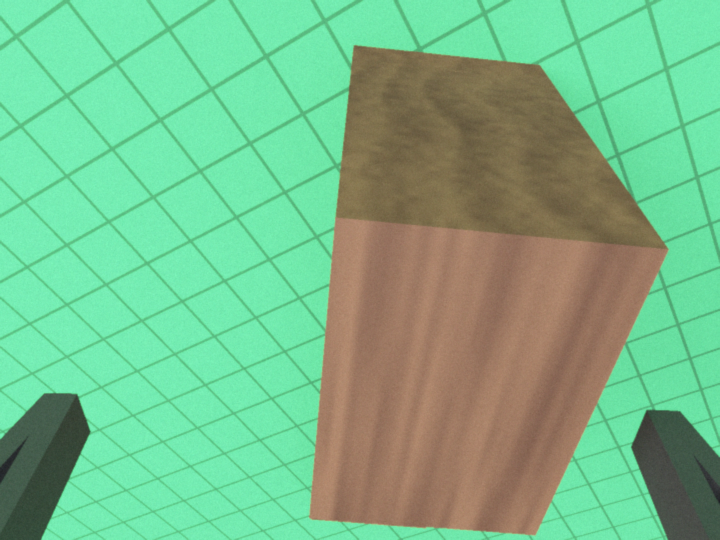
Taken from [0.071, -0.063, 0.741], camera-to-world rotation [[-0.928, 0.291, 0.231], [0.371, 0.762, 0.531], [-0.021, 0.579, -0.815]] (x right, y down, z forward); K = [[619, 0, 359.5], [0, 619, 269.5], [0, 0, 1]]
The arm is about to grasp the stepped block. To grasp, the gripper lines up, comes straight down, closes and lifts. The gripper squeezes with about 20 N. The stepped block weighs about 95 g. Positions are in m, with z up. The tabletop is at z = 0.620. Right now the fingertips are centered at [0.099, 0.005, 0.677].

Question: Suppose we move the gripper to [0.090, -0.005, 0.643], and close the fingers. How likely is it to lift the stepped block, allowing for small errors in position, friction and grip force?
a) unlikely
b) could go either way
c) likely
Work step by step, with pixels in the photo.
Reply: Open fingertips: [161, 228] and [619, 240]
Their height above the table: 0.023 m
Way in: clear.
The fingers overlap it by 0.041 m from their tips.
Width at the pads: 0.035 m
Once gripped, the pads press on it head-on.
Weight: about 95 g
Center of mass: [422, 309], 0.015 m horizontally from the middle of where it's gripped
The pads can hold that.
Answer: c

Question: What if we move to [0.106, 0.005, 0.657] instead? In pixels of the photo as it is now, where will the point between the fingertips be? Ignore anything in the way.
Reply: [325, 345]

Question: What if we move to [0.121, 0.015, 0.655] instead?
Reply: [281, 392]

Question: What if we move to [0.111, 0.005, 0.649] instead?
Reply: [307, 322]
